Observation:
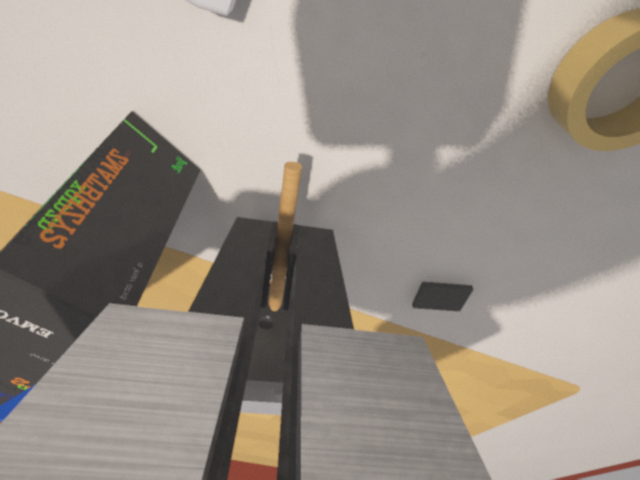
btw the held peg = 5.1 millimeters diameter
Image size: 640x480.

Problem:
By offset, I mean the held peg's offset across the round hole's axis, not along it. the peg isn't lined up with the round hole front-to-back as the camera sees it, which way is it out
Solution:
back, away from the camera

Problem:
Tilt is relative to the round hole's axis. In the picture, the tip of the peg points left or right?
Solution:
left

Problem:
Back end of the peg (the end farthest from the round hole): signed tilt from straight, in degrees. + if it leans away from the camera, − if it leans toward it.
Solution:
2°

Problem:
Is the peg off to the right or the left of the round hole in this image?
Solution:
The right
